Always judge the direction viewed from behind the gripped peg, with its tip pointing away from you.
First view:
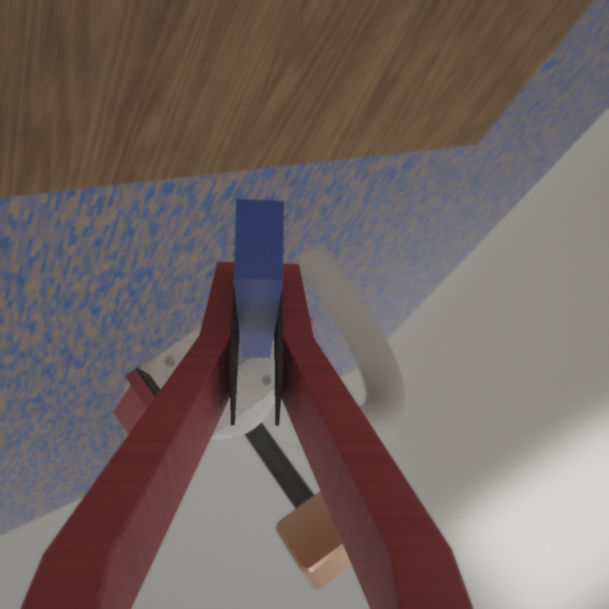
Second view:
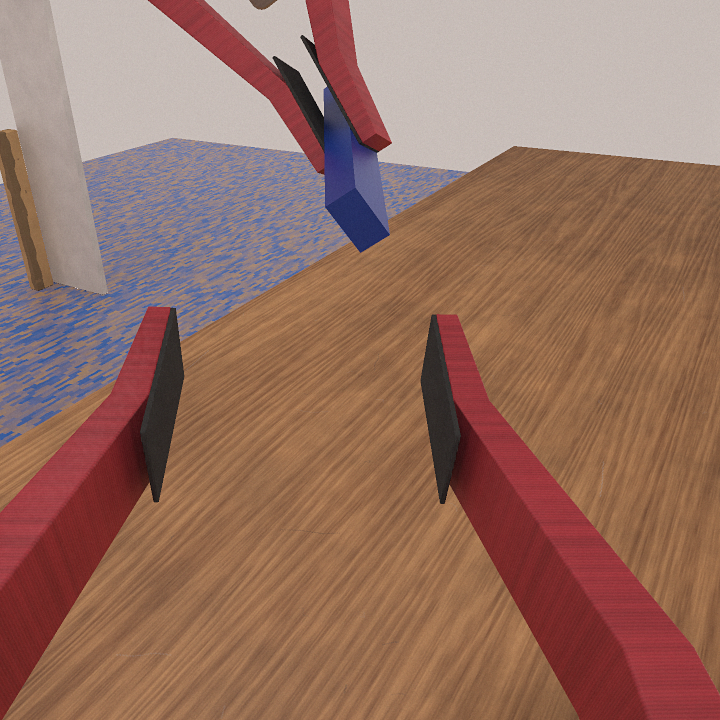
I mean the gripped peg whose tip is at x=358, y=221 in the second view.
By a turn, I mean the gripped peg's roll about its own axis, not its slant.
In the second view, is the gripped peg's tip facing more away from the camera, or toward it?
Toward
